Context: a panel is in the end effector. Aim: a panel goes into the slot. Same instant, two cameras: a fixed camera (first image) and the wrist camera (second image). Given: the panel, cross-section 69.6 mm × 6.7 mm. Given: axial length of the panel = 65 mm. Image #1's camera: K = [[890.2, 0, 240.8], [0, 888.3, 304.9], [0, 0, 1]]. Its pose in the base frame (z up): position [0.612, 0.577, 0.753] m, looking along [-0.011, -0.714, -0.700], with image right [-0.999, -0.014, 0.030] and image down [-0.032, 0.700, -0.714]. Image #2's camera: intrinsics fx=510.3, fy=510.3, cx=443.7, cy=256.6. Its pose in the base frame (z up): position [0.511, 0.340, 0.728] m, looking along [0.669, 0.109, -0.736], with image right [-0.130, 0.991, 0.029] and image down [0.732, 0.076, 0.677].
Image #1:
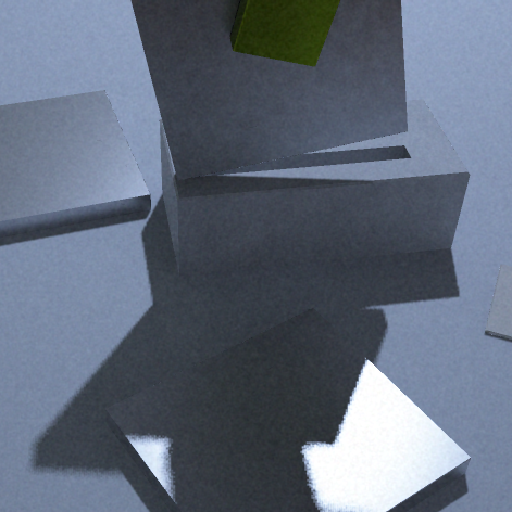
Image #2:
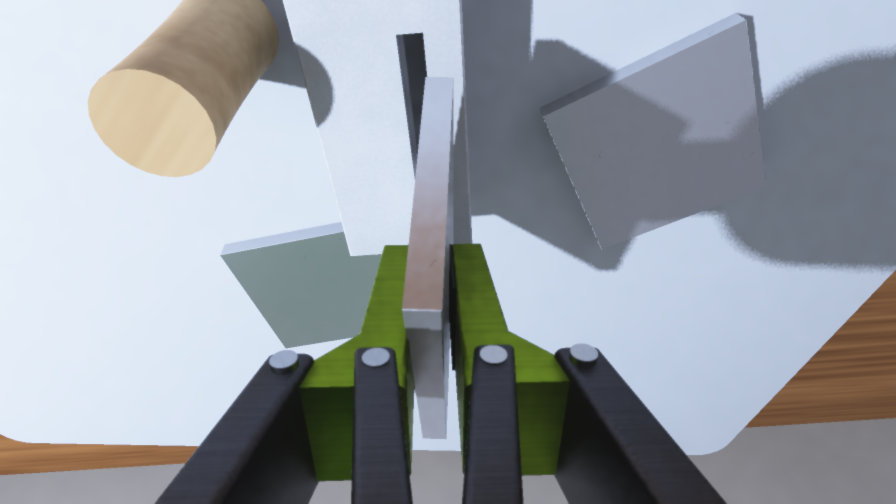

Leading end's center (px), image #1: (290, 150)
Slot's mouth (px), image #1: (300, 160)
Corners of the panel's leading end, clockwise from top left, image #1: (176, 169), (401, 120), (407, 131), (177, 181)
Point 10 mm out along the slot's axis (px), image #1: (302, 133)
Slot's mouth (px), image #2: (422, 152)
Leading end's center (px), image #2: (441, 179)
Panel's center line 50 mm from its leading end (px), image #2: (433, 328)
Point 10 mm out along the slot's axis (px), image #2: (422, 171)
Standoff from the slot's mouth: 7.8 mm
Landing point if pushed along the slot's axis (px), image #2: (441, 165)
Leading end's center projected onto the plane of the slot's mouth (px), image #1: (288, 172)
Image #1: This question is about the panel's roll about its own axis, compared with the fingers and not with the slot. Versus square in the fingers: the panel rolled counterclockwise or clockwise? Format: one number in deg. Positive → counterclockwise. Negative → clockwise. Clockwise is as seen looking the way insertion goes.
1
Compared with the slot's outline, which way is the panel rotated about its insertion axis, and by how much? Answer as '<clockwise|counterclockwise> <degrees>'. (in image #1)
clockwise 3
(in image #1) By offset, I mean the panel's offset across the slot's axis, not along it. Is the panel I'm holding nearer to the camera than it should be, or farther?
It's nearer than it should be.
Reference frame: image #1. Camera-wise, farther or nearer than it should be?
Nearer
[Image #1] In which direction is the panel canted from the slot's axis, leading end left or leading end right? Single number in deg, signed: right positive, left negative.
12
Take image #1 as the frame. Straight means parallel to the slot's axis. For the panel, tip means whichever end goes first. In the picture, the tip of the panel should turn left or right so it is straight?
left
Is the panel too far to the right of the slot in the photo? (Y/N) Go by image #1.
N
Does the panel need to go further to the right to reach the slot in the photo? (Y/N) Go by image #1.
Y
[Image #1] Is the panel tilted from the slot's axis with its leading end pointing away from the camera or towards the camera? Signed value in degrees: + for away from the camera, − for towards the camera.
-2
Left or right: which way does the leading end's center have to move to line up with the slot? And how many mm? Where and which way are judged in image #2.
Left, 5.5 mm
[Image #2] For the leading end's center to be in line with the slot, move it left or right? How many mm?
Left, 5.5 mm
